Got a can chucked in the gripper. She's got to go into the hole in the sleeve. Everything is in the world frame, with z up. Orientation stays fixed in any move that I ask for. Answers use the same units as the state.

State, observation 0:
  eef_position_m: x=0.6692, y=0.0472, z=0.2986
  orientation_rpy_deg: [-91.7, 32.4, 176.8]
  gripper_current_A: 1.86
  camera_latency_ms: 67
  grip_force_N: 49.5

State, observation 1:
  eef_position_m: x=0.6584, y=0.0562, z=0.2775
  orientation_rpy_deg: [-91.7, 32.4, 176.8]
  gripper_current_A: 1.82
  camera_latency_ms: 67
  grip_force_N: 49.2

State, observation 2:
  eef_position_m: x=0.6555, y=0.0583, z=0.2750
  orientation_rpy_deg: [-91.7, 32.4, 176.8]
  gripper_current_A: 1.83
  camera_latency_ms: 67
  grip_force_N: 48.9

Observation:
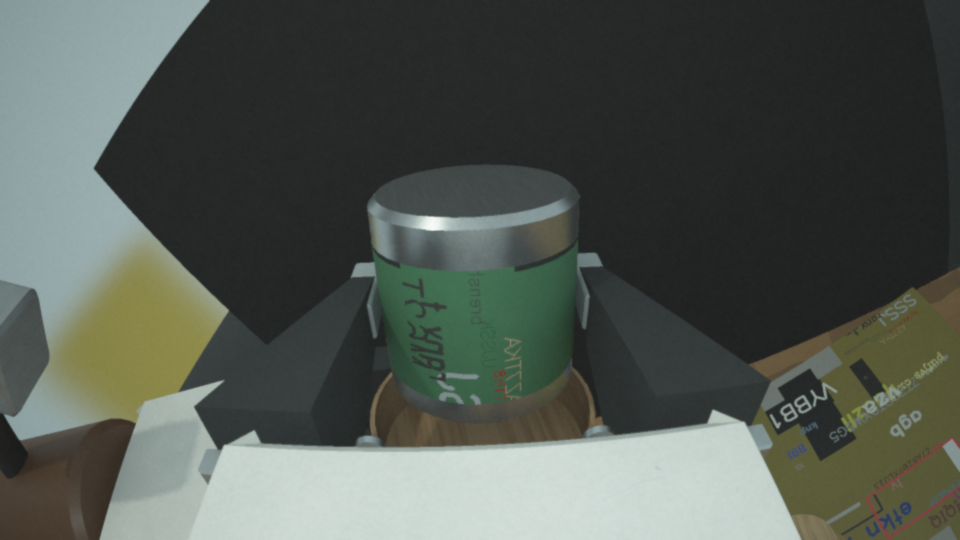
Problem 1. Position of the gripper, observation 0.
x=0.6692, y=0.0472, z=0.2986
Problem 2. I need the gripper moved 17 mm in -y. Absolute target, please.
x=0.6555, y=0.0413, z=0.2750
